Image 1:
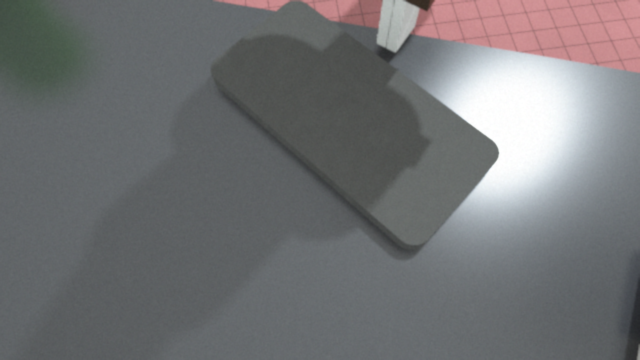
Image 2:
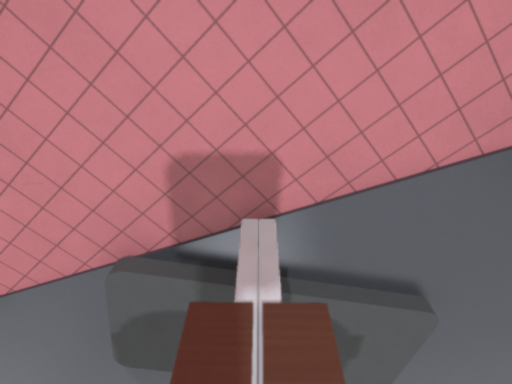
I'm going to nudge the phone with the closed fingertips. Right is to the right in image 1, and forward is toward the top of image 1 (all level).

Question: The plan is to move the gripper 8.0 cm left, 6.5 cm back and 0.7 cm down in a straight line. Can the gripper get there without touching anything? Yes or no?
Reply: No
